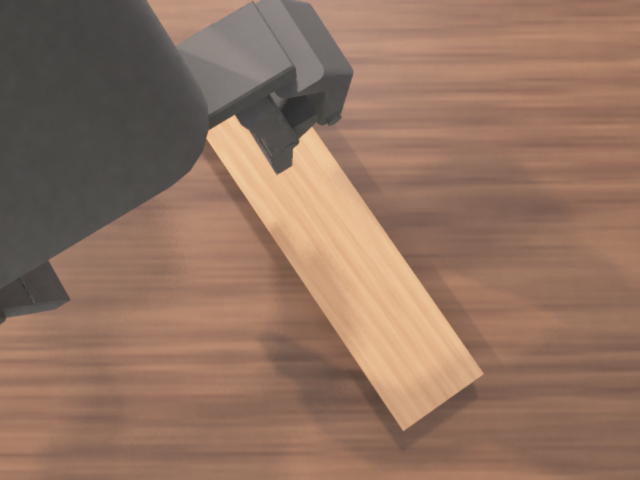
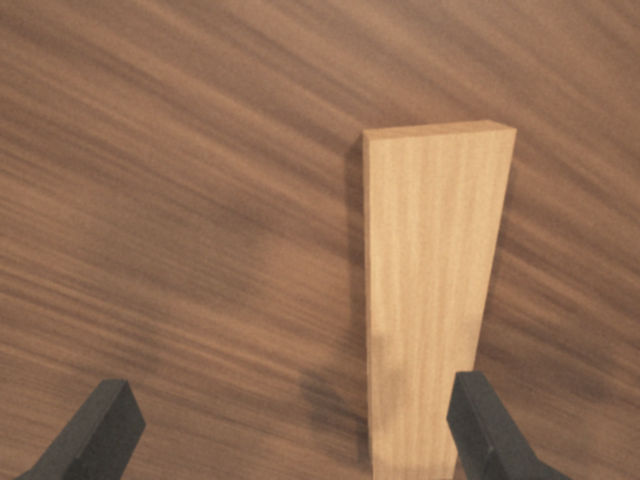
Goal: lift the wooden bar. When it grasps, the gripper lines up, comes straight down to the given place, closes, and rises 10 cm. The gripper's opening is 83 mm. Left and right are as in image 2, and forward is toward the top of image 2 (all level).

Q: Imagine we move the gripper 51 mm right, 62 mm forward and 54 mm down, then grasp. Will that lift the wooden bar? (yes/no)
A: yes

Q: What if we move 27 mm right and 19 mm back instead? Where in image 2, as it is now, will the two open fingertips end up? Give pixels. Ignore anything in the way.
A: (246, 446) and (532, 441)

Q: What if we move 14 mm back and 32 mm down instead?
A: (188, 349) and (413, 344)
